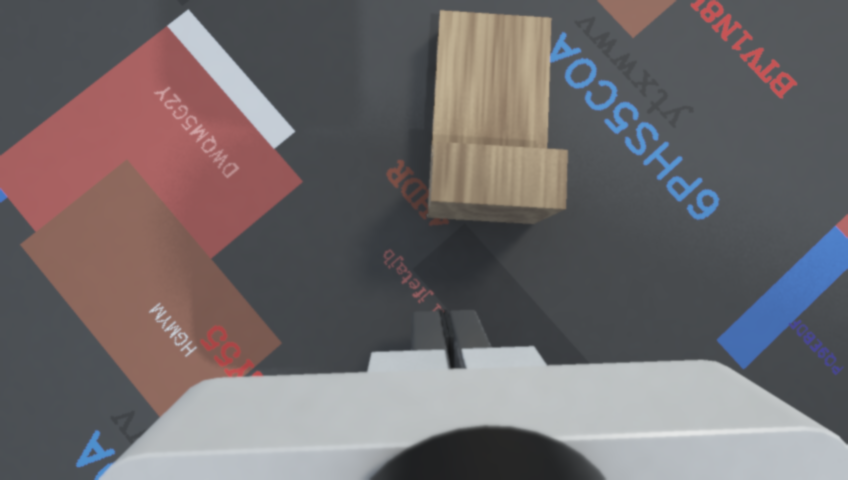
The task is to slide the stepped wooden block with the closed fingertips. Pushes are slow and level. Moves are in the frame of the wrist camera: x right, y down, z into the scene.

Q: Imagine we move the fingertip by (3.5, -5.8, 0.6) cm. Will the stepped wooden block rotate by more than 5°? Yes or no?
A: Yes
